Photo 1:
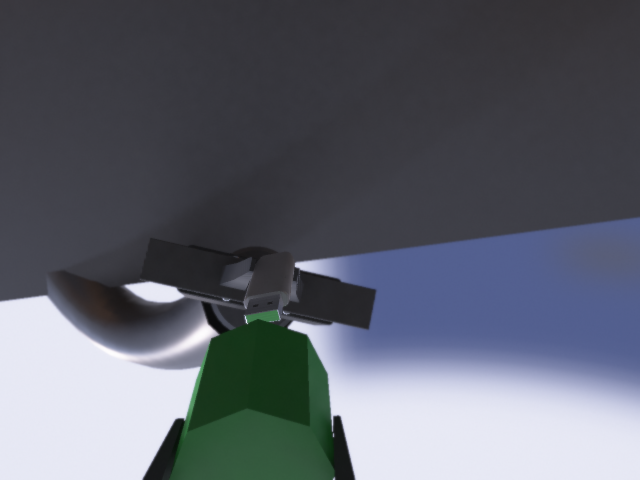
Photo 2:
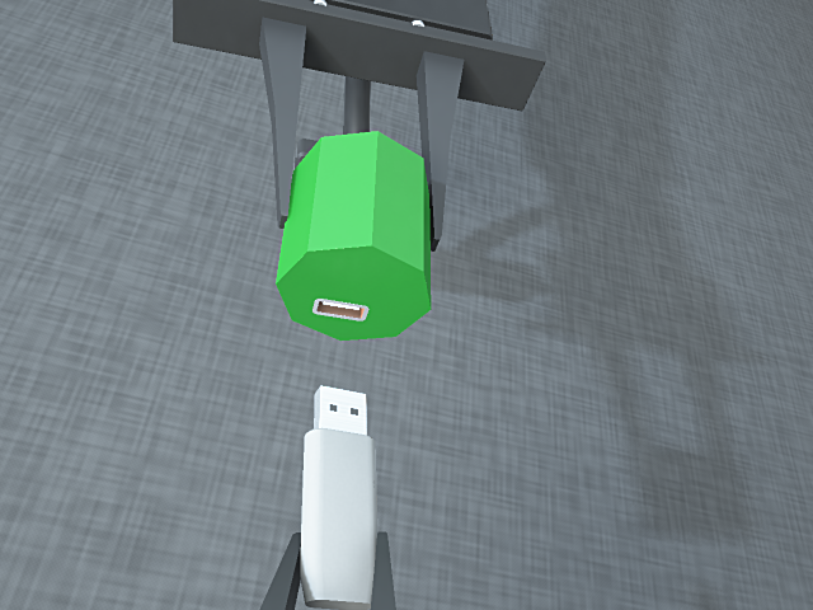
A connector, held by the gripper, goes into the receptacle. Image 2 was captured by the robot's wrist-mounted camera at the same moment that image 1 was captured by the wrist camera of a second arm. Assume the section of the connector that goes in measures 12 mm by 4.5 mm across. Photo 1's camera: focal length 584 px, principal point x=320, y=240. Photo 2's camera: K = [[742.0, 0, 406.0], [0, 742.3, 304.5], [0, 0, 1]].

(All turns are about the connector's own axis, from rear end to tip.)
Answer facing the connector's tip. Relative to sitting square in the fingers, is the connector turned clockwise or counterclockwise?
Counterclockwise
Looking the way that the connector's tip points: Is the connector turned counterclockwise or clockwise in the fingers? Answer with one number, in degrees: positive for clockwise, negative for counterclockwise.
+27
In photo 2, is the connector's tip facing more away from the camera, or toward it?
Away
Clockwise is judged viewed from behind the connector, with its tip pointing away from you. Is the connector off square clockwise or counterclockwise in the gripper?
Clockwise
